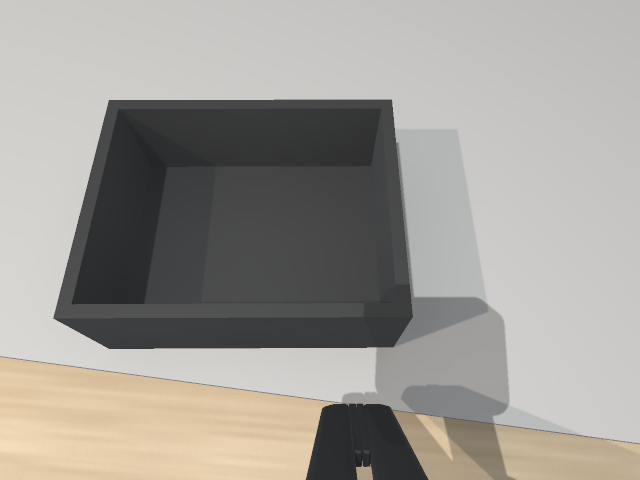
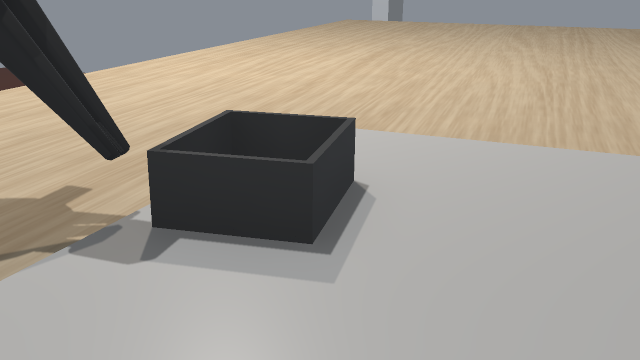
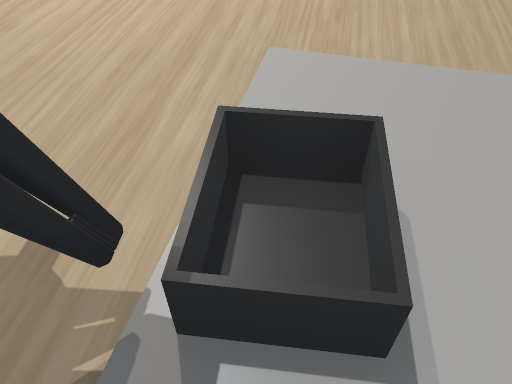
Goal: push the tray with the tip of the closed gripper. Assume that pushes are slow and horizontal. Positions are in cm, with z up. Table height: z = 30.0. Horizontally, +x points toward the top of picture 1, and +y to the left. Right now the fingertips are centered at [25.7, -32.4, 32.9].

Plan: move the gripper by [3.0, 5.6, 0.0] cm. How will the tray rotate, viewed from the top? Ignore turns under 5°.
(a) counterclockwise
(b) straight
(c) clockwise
c

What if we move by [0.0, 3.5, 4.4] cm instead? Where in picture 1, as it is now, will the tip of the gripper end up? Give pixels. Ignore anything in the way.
[180, 383]

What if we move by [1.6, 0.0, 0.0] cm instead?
[354, 350]

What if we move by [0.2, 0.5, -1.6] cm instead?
[335, 409]

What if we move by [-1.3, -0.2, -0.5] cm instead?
[364, 464]

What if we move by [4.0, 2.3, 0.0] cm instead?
[275, 269]

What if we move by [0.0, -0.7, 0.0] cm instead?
[383, 409]
